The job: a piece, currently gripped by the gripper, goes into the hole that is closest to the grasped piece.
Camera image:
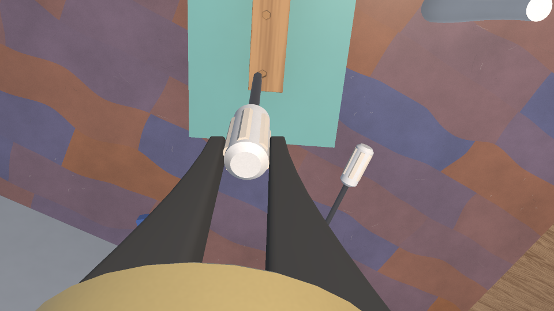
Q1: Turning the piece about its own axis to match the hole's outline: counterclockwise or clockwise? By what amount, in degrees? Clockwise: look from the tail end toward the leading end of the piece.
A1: Unclear from this view: somewhere between 29 deg clockwise and 1 deg counterclockwise. A closer look or another angle would help.
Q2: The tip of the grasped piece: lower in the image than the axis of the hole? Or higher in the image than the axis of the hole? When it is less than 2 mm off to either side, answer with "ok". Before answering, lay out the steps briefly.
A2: Leading end at [257, 76], hole at [262, 74]
Gap along the axis ≈ 37.9 mm
Pushed straight in, it lands at [260, 67]
Its miss has a component of 6.9 px up in the image
Scale that way ≈ 1.32 px/mm
Offset = 6.9 / 1.32 = 5.2 mm
Answer: higher
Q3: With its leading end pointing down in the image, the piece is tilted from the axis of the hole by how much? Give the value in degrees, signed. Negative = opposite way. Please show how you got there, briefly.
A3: Leading end at [257, 76]
50 mm back along its center line: [253, 105]
If it were straight, that would be at [253, 91]
The difference has a component of 13.5 px down in the image
At about 1.79 px/mm, that's 13.5 / 1.79 = 7.5 mm
Its tail end leans asin(7.5 / 50) = 9° that way, so its leading end points up in the image
Answer: -9
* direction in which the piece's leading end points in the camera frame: [0.00, -0.51, 0.86]
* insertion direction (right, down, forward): [0.00, -0.37, 0.93]
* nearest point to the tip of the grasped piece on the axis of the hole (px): [260, 83]
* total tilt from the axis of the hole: 9 deg
